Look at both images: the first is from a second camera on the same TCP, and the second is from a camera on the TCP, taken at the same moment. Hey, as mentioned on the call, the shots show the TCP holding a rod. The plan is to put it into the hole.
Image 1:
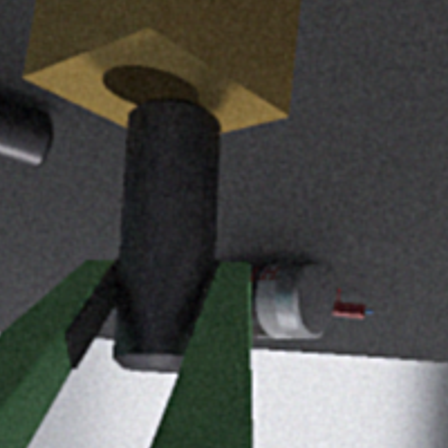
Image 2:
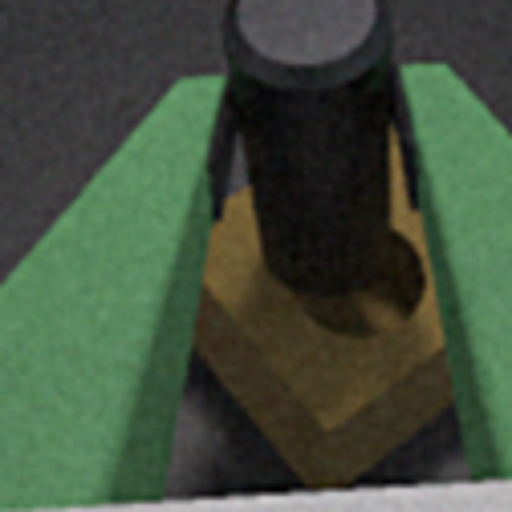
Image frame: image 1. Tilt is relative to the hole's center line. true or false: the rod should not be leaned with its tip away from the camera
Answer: true
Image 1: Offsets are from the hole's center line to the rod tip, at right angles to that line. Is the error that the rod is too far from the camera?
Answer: Yes
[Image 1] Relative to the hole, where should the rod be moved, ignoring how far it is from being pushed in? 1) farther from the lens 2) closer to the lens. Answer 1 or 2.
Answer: 2
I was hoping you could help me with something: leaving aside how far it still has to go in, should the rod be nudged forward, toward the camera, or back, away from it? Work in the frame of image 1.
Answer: forward
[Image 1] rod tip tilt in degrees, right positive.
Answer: -4
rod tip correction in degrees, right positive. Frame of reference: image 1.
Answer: 4
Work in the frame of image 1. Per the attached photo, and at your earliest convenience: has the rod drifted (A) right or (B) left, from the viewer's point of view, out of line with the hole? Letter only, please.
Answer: A
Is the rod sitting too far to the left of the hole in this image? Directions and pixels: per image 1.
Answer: No
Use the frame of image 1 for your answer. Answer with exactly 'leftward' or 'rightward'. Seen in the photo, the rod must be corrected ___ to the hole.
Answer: leftward
